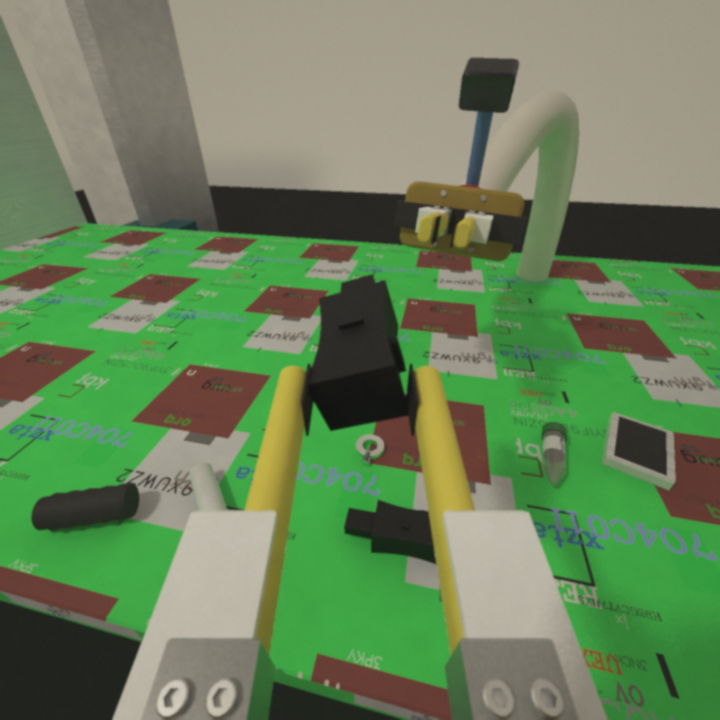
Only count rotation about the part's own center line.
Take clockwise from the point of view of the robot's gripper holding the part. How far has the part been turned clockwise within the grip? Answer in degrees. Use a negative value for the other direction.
-17
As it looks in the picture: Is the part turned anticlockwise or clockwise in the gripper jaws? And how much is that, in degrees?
Anticlockwise, 17°
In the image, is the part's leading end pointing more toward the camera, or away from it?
Away
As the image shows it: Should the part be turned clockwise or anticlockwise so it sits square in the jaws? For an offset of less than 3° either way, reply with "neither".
Clockwise
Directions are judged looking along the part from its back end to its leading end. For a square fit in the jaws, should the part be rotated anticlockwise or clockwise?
Clockwise
